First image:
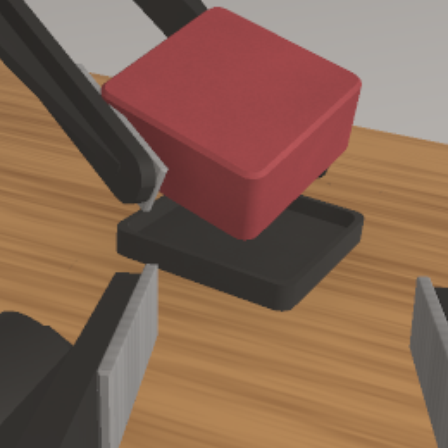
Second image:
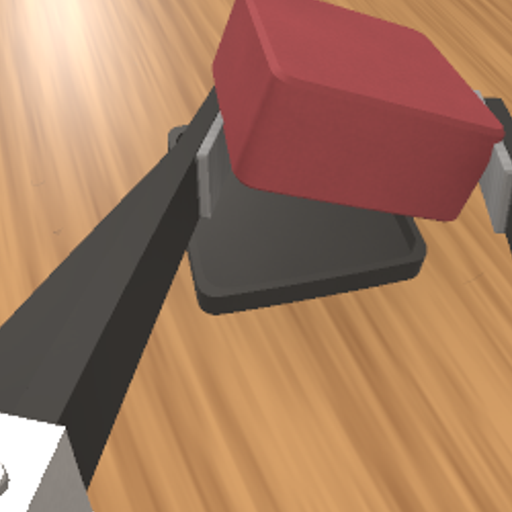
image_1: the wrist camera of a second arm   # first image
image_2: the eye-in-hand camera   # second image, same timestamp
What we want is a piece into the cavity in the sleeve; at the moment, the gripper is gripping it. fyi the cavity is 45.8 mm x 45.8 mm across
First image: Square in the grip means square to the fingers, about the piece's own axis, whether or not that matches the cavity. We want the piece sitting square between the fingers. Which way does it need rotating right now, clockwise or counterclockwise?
It needs rotating clockwise, by 18°.

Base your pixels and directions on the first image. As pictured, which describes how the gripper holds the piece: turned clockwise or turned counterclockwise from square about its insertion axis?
It's held turned counterclockwise from square.

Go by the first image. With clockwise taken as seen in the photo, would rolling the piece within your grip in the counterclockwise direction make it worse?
Yes

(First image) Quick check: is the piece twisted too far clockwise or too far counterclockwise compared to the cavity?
clockwise

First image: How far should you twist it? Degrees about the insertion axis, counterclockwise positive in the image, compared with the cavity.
+6

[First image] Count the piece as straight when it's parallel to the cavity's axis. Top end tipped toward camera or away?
toward

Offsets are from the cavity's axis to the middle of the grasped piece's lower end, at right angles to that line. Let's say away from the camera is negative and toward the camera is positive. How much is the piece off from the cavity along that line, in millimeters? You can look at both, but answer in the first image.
+1.9 mm

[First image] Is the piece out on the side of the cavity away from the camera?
No

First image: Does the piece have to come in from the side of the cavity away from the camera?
No

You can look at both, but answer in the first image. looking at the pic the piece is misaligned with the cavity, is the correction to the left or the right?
to the right
